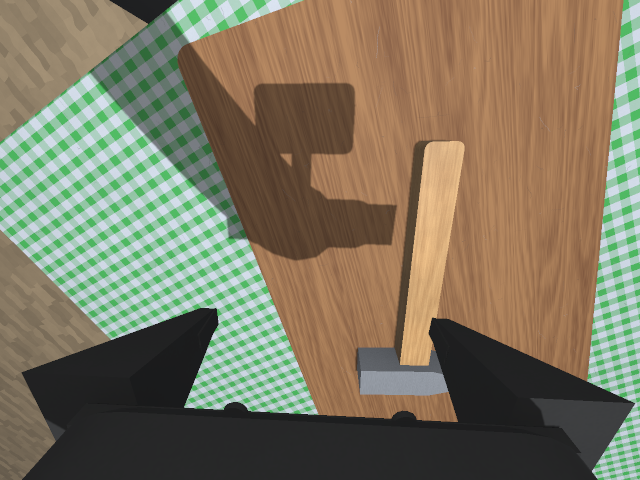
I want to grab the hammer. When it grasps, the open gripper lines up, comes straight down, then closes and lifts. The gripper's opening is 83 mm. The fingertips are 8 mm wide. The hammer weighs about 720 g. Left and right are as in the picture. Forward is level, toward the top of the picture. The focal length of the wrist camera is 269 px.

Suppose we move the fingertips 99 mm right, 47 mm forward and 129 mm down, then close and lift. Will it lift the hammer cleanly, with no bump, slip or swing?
No.

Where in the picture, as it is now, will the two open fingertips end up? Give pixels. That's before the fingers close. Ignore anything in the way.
(402, 162) and (512, 165)

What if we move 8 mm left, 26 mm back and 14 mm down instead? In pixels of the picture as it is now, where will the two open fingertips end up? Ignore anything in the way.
(220, 342) and (394, 350)

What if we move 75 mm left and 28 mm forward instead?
(6, 249) and (231, 258)

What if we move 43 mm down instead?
(248, 266) and (402, 272)
